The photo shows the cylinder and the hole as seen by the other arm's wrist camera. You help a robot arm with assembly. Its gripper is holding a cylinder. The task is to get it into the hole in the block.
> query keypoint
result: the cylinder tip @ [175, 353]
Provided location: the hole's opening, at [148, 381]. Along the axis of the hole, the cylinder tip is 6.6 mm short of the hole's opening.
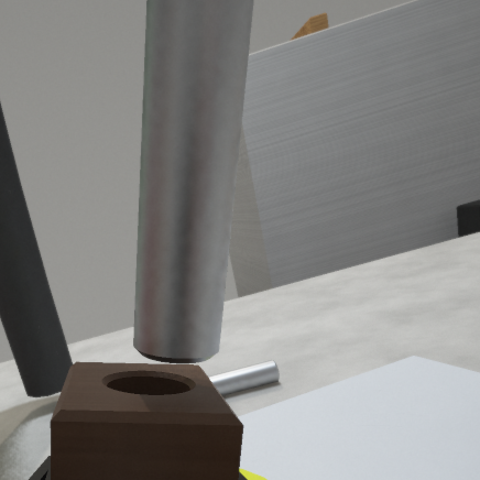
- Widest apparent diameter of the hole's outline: 84 px
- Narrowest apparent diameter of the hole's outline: 21 px
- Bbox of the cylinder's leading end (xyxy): [140, 344, 211, 363]
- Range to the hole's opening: 10.7 cm
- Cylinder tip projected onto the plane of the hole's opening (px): [173, 384]
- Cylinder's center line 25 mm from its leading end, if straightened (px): [182, 227]
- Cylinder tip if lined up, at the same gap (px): [149, 351]
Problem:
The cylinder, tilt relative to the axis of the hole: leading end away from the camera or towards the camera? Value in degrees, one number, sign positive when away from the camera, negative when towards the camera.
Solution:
3.9
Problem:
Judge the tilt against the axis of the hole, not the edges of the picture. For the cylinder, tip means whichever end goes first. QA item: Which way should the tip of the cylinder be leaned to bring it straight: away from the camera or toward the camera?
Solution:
The tip should be leaned 3.9° toward the camera.
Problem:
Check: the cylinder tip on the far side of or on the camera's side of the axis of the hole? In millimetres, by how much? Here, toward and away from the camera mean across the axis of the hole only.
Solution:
0.8 mm to the camera's side
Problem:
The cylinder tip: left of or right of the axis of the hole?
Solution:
Right
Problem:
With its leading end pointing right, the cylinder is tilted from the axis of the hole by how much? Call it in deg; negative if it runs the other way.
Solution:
-0.5
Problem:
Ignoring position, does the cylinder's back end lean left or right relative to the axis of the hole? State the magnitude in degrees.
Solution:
0.5° right
